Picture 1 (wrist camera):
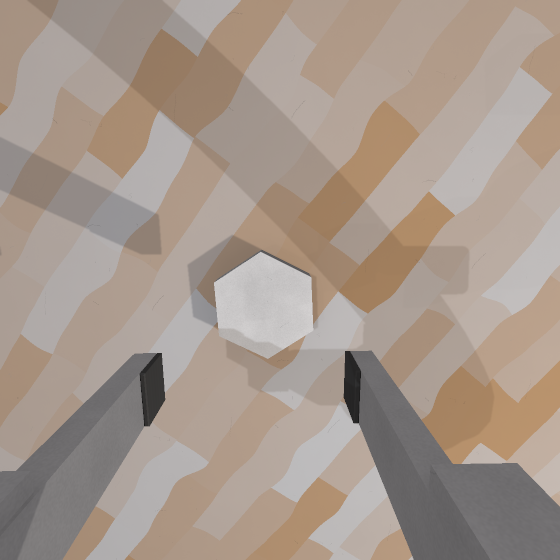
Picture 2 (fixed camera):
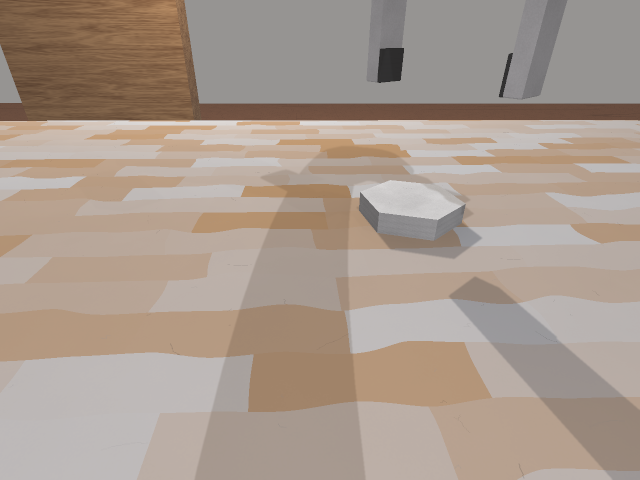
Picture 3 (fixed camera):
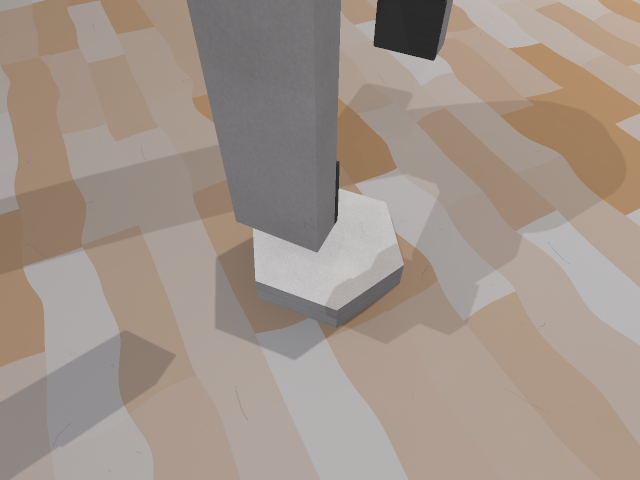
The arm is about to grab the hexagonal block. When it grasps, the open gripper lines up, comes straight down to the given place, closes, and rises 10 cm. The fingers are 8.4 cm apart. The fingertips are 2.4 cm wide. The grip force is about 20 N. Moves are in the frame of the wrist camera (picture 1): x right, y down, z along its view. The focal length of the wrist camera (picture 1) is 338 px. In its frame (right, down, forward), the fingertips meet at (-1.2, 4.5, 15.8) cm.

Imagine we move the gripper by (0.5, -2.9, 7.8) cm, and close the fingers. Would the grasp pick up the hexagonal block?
Yes.
